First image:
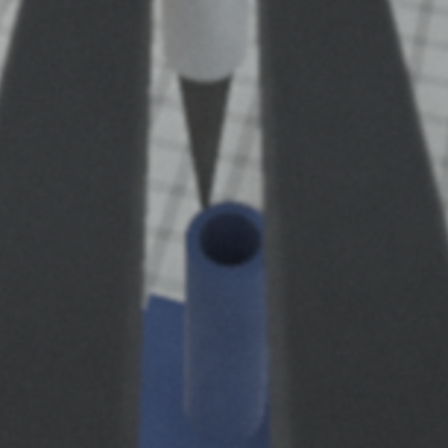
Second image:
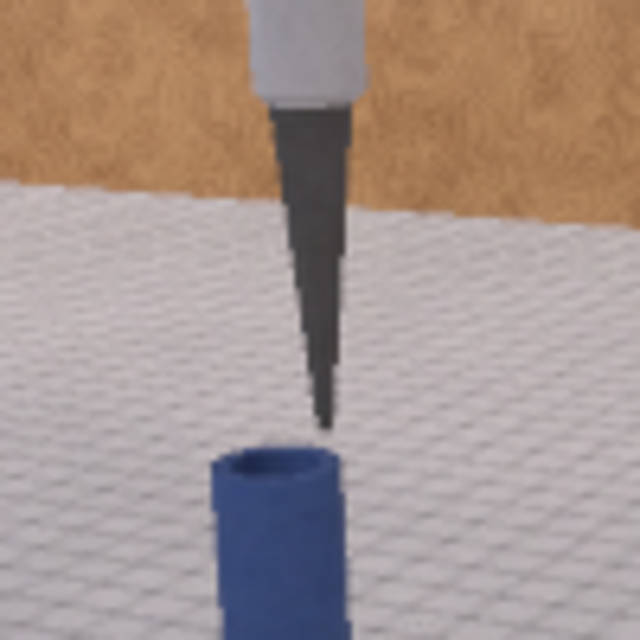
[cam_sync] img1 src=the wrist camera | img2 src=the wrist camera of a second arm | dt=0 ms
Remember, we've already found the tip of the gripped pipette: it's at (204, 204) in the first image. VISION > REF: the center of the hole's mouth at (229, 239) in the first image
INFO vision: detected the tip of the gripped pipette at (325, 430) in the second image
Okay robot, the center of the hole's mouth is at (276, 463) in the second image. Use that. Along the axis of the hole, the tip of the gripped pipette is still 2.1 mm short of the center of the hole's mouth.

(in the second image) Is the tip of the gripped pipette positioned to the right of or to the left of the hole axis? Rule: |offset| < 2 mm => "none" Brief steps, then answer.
Bottom at (325, 430), hole at (276, 463)
Gap along the axis ≈ 2.1 mm
Pushed straight in, it lands at (326, 454)
Its miss has a component of 51.0 px to the right
Scale that way ≈ 12.4 px/mm
Offset = 51.0 / 12.4 = 4.1 mm
So: Right
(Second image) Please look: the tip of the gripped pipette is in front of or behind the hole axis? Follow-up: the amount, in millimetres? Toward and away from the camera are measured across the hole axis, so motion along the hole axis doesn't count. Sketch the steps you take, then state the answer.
The second image: bottom at (325, 430), hole at (276, 463)
The first image: bottom at (204, 204), hole at (229, 239)
Let g be the gap along the axis, d the offset away from the second image's camera, and s the offset to the right in the second image
s ≈ 4.1 mm
In the second image it looks 2.5 mm out along the axis: 0.96 g + 0.29 d = 2.5
In the first image it looks -3.1 mm across the axis (right is positive): -0.93 d - 0.37 s = -3.1
Solving: g = 2.1 mm, d = 1.7 mm
So: 1.7 mm behind
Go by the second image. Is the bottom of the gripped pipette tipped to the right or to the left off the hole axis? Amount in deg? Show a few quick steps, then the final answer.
Bottom at (325, 430)
30 mm back along its center line: (308, 57)
If it were straight, that would be at (305, 57)
The difference has a component of 2.6 px to the right
At about 12.94 px/mm, that's 2.6 / 12.94 = 0.2 mm
Its upper end leans asin(0.2 / 30) = 0° that way
So: 0 deg
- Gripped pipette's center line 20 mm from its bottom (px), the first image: (204, 94)
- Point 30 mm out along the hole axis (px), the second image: (254, 90)
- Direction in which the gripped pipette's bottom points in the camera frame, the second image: [0.03, 0.96, 0.28]
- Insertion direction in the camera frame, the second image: [0.04, 0.96, 0.29]
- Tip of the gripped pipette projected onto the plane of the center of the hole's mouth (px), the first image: (204, 214)
